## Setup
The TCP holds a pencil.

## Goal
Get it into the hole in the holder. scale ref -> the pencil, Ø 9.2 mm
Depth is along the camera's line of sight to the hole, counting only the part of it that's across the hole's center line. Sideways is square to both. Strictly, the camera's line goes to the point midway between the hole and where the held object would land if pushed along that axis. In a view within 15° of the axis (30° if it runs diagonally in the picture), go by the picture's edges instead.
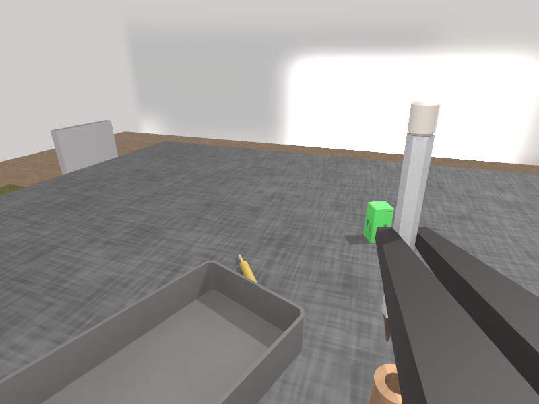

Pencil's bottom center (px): (387, 341)
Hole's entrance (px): (397, 383)
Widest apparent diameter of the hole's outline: 27 px
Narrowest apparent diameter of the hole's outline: 18 px
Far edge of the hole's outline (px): (398, 374)
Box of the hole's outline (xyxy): [384, 372, 409, 394]
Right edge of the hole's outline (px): (409, 388)
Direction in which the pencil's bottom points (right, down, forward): [0.04, 0.91, 0.41]
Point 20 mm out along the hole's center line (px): (404, 352)
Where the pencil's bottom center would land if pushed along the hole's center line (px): (383, 356)
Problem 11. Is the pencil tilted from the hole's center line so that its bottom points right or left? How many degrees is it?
Right, 2°
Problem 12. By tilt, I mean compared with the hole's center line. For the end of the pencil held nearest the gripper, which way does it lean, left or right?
left
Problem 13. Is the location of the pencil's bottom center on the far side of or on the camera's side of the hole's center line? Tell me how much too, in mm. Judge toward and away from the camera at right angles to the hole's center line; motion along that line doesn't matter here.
Far side, 12.3 mm
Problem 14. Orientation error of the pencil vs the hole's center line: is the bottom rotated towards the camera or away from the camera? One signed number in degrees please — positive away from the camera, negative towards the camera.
2
